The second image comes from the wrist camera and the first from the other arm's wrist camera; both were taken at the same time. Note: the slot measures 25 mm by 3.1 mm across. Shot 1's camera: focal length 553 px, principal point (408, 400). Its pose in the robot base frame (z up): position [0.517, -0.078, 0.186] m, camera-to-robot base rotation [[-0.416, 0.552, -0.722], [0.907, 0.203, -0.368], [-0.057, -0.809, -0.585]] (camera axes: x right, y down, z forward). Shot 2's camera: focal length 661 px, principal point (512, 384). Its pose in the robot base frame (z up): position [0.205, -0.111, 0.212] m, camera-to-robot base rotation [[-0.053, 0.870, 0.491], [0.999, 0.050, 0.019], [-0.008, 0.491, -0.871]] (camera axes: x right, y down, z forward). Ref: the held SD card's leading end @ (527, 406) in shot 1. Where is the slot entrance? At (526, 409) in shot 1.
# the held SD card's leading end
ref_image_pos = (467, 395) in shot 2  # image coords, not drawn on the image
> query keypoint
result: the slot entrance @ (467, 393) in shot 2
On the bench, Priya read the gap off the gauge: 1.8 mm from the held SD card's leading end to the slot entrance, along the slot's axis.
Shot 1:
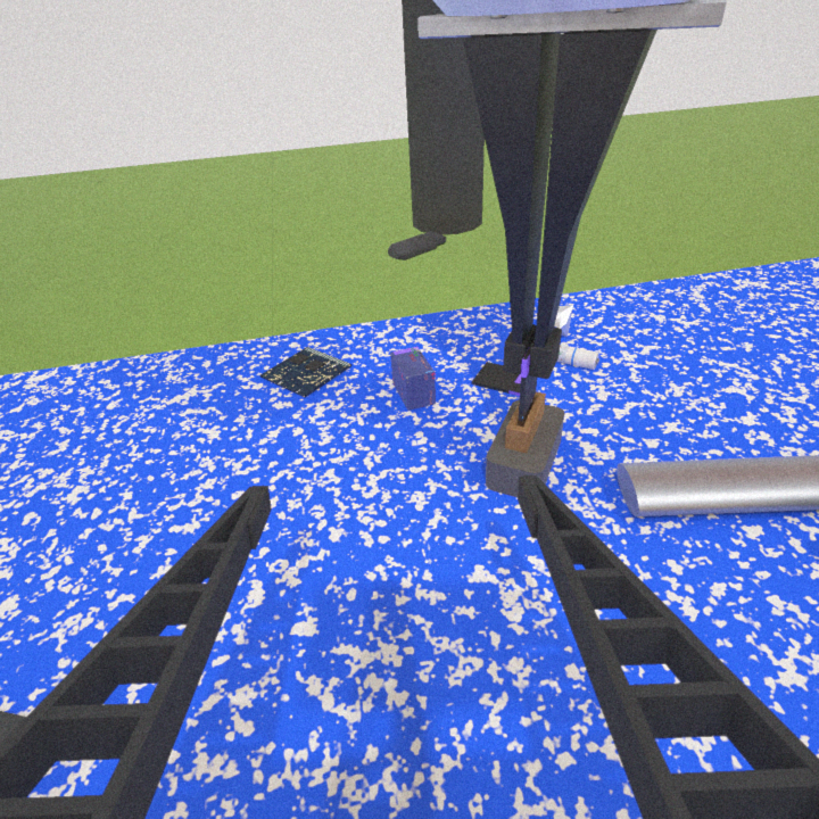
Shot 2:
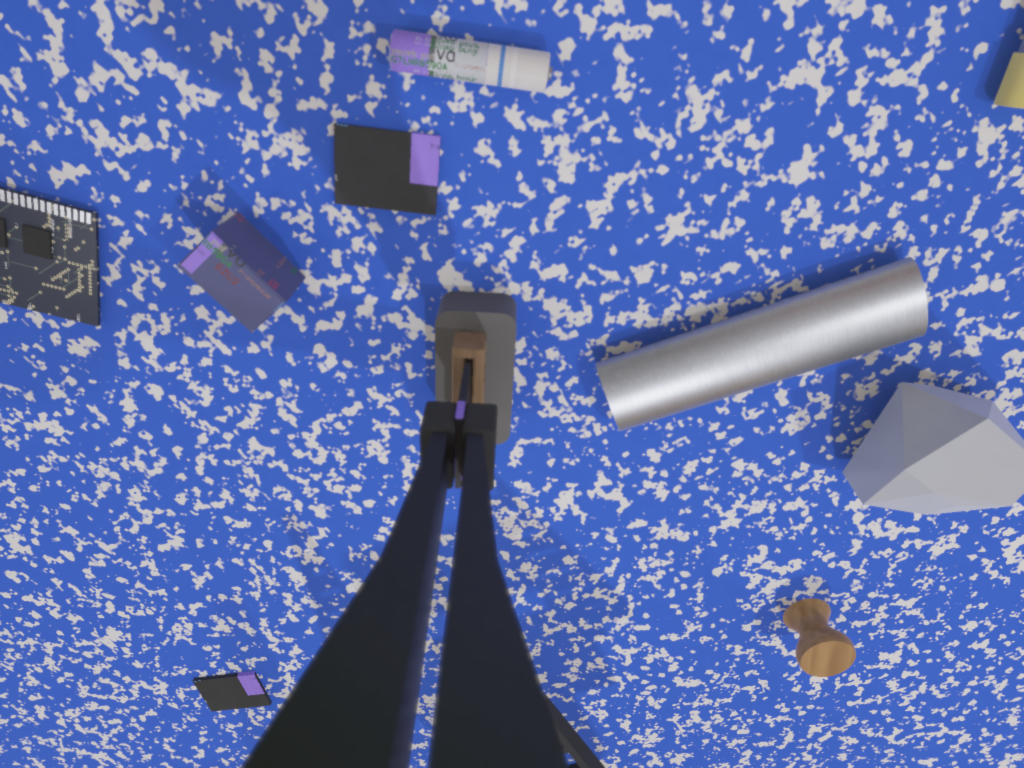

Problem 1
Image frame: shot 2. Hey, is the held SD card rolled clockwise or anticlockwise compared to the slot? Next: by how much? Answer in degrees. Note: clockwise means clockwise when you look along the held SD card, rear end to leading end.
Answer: 0°
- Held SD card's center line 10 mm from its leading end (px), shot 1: (528, 388)
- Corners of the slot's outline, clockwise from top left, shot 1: (530, 394), (536, 395), (522, 426), (516, 424)
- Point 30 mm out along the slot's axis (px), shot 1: (531, 354)
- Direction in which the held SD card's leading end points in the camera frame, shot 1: [0.06, 0.81, 0.58]
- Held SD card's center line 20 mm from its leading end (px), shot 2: (462, 430)
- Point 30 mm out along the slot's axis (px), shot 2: (460, 447)
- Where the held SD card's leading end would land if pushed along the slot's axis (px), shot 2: (467, 392)
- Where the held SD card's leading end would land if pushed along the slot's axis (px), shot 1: (527, 409)
